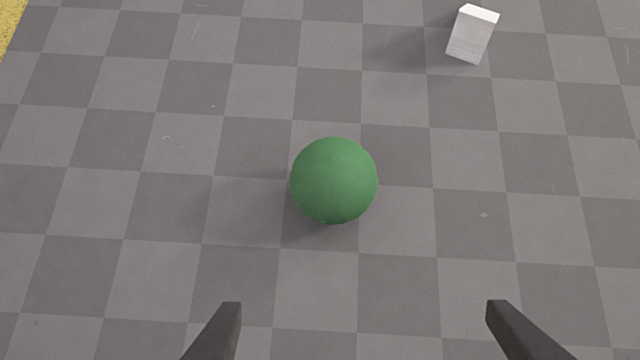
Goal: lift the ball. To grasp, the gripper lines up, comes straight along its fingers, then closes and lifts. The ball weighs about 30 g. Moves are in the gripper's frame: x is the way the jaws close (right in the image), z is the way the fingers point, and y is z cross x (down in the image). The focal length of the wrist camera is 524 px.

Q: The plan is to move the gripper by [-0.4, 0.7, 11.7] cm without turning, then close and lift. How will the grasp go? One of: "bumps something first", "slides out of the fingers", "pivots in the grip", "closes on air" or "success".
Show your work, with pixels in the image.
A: Open fingertips: [263, 195] and [395, 195]
Their height above the table: 4.1 cm
Way in: clear.
Between the pads: nothing. They close 0.3 cm short of it.
Answer: closes on air

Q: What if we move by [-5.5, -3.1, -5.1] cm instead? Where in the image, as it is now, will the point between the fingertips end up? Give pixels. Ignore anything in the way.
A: [19, 310]

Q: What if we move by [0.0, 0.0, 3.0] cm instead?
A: [353, 260]

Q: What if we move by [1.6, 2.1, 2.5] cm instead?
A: [404, 328]
